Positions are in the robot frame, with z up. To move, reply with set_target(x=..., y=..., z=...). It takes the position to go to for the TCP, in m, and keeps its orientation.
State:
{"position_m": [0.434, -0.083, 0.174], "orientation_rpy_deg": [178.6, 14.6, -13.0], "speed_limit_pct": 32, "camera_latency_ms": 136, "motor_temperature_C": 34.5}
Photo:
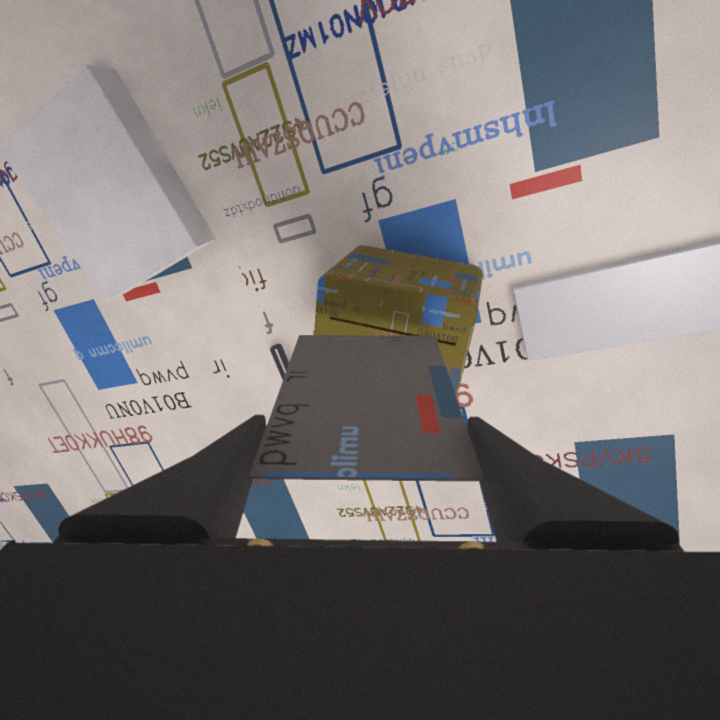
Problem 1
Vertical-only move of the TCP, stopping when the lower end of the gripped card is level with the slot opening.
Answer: set_target(x=0.434, y=-0.083, z=0.161)
